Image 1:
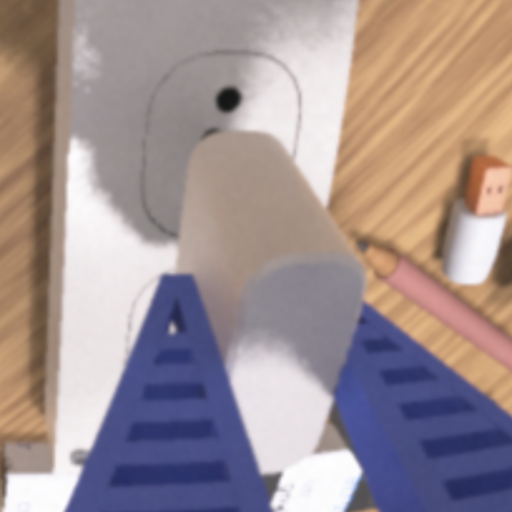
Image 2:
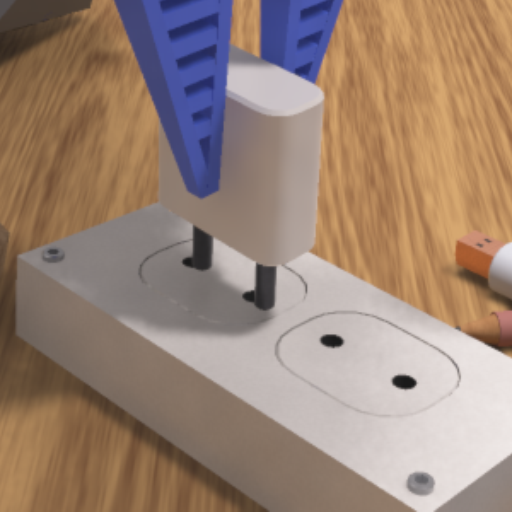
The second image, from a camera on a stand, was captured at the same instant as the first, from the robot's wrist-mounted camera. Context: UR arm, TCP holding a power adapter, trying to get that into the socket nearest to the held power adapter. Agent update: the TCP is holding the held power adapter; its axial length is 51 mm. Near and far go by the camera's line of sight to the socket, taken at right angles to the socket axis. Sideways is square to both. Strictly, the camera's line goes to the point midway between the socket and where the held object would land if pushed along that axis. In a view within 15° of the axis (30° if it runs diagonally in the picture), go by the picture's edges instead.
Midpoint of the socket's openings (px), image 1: (222, 149)
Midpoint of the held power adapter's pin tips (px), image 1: (206, 186)
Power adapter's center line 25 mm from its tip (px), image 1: (239, 265)
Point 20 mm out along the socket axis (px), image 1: (262, 199)
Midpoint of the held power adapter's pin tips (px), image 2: (232, 285)
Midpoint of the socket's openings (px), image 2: (223, 278)
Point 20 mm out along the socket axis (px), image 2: (228, 196)
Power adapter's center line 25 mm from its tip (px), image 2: (236, 184)
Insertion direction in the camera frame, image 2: [-0.09, 0.95, 0.31]
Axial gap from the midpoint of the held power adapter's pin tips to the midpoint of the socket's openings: 2.3 mm
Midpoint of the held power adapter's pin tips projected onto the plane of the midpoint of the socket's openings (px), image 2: (232, 294)
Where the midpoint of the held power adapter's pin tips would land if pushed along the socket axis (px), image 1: (203, 181)

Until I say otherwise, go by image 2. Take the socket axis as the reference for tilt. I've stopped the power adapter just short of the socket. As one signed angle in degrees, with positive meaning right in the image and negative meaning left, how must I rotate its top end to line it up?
2°

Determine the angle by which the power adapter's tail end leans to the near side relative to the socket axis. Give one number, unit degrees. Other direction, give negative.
6

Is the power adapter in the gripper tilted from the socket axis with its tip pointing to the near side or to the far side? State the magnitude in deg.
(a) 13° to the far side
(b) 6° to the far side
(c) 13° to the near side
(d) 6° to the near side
b

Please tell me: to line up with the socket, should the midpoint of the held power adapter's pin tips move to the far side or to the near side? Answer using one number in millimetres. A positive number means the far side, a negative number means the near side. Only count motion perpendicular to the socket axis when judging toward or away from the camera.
6.4

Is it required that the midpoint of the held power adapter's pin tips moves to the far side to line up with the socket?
Yes

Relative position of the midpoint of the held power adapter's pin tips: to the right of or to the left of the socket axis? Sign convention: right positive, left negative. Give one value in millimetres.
2.2

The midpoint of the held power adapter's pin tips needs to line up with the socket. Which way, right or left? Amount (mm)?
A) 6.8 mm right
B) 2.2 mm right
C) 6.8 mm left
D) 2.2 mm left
D

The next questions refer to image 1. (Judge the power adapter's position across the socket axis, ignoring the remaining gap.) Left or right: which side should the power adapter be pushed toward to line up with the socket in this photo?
right

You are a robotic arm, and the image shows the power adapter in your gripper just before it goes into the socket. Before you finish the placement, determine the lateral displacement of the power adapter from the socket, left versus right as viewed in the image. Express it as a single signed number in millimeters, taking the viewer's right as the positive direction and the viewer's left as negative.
-6.2 mm
